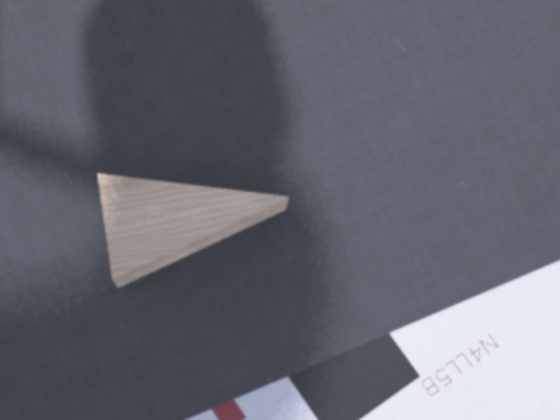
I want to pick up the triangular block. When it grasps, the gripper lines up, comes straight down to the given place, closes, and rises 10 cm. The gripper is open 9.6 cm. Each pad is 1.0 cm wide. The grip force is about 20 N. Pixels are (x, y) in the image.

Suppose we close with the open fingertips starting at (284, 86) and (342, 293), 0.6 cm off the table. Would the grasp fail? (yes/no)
yes
